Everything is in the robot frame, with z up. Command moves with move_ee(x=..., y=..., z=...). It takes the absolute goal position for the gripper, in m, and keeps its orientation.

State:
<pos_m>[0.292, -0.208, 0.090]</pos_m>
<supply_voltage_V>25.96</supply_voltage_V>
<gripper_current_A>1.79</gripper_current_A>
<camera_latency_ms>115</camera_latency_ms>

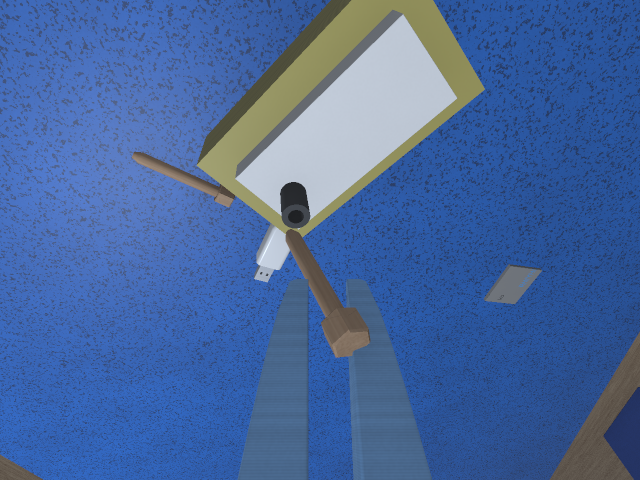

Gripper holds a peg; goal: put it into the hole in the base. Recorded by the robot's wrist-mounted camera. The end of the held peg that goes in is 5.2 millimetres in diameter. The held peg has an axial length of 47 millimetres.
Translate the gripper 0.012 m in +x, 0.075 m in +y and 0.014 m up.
move_ee(x=0.304, y=-0.133, z=0.104)
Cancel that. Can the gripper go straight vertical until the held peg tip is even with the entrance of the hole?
move_ee(x=0.292, y=-0.208, z=0.080)
